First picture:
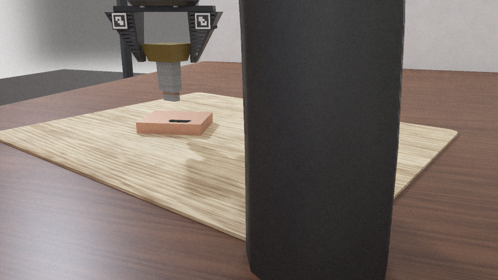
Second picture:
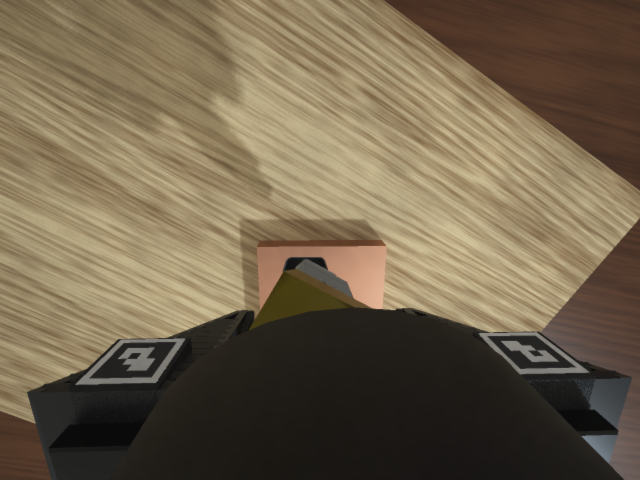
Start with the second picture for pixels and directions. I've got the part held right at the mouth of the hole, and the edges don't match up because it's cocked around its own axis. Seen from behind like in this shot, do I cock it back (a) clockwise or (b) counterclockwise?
b
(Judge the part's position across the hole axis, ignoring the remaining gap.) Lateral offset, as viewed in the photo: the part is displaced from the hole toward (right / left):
Right
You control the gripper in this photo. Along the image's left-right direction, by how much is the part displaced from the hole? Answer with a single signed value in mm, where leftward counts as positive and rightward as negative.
-6.4 mm
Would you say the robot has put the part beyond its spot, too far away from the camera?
No
